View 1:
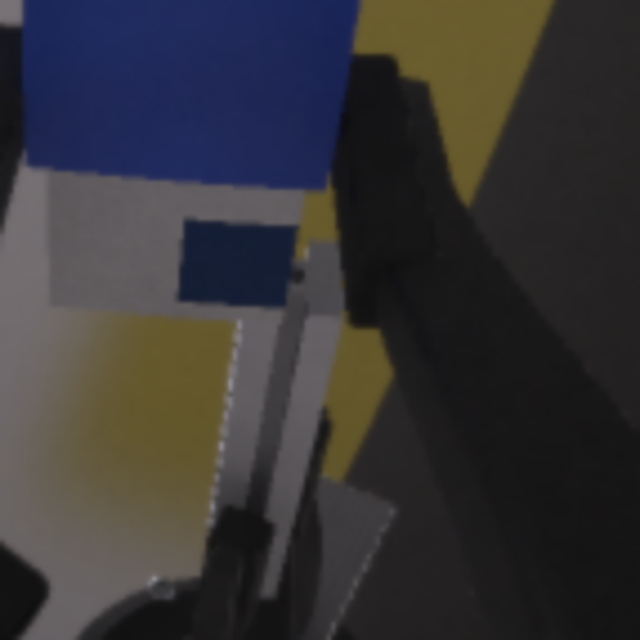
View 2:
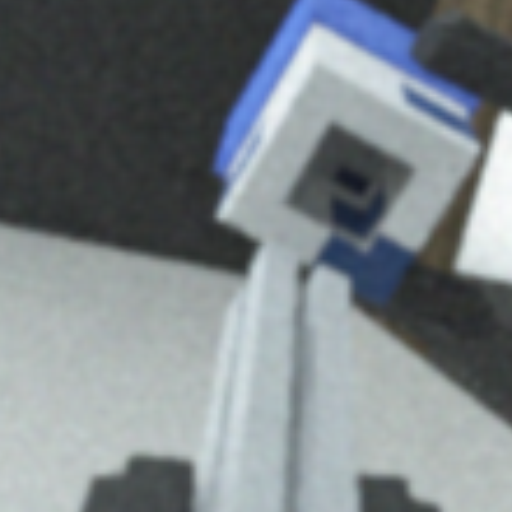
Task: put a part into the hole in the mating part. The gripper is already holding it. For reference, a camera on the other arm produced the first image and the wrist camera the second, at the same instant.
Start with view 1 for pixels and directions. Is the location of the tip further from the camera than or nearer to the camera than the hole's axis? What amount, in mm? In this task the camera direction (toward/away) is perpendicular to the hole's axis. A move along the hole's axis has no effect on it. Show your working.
View 1: tip at [295, 275], hole at [172, 232]
View 2: tip at [287, 297], hole at [349, 186]
Let g be the gap along the axis, d the offset away from view 1's camera, and s the offset to the right in view 1
s ≈ 12.8 mm
In view 1 it looks 3.6 mm out along the axis: 0.64 g - 0.77 d + 0.06 s = 3.6
In view 2 it looks -7.4 mm across the axis (right is positive): -0.88 d - 0.48 s = -7.4
Solving: g = 6.1 mm, d = 1.4 mm
Final answer: further, 1.4 mm
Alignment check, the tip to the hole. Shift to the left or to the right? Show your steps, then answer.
Tip at [295, 275], hole at [172, 232]
Gap along the axis ≈ 6.3 mm
Pushed straight in, it lands at [302, 237]
Its miss has a component of 129.9 px to the right
Scale that way ≈ 10.13 px/mm
Offset = 129.9 / 10.13 = 12.8 mm
Final answer: left
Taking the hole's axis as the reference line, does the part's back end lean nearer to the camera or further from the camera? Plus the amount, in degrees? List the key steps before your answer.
Tip at [295, 275]
50 mm back along its center line: [252, 500]
If it were straight, that would be at [252, 500]
The difference has a component of 0.0 px nearer to the camera
At about 6.46 px/mm, that's 0.0 / 6.46 = 0.0 mm
Its back end leans asin(0.0 / 50) = 0° that way
Final answer: 0°
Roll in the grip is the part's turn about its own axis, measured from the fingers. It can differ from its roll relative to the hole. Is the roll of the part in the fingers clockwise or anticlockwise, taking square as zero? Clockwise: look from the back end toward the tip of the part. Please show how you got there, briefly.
Across its tip, its midline runs from [246, 270] to [343, 279]
Square in the fingers, that would run from [251, 256] to [340, 293]
So it's rolled about 22° clockwise
Final answer: clockwise
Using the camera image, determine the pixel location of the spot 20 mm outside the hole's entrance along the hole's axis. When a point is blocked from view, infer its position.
[163, 344]
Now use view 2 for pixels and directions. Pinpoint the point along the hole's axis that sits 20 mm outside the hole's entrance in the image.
[352, 243]
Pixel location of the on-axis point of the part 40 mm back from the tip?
[274, 466]
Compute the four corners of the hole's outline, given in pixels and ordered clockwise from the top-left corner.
[331, 119], [417, 168], [367, 250], [281, 203]
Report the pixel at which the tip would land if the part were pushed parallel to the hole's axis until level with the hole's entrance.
[289, 277]
